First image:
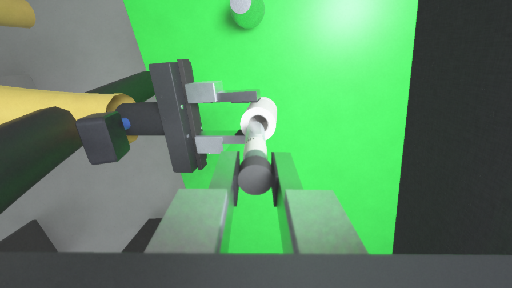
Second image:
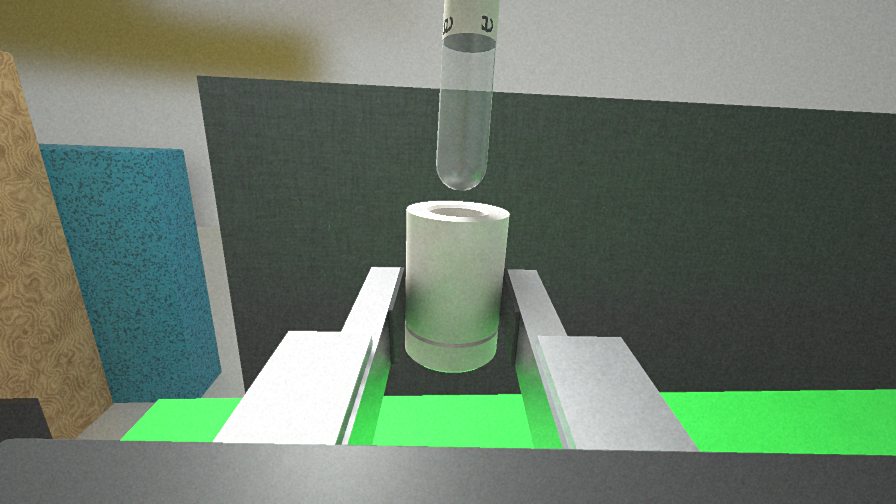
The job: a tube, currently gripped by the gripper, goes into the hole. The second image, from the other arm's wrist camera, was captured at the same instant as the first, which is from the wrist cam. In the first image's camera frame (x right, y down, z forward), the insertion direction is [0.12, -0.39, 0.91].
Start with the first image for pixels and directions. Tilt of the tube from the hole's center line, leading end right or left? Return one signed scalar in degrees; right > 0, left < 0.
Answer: -7
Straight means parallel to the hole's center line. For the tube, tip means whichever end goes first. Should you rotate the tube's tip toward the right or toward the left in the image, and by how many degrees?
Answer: Toward the right, 7°
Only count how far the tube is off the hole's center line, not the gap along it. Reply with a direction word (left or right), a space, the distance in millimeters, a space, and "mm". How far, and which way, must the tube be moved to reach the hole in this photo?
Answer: right 1.7 mm
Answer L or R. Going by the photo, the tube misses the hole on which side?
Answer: L
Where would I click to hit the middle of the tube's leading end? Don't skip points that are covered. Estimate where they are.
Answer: [255, 127]
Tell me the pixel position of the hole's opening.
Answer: [257, 125]
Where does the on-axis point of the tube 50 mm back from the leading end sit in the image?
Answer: [255, 149]
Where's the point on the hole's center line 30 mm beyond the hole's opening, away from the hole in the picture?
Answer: [254, 135]
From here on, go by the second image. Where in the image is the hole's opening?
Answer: [457, 210]
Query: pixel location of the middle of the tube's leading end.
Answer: [459, 190]
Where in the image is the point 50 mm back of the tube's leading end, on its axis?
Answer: [470, 26]
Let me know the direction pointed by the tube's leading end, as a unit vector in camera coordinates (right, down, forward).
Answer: [-0.06, 0.98, 0.18]
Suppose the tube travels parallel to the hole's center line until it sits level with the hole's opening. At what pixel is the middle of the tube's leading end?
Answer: [458, 211]
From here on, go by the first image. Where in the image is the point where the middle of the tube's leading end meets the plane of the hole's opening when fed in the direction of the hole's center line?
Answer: [256, 125]
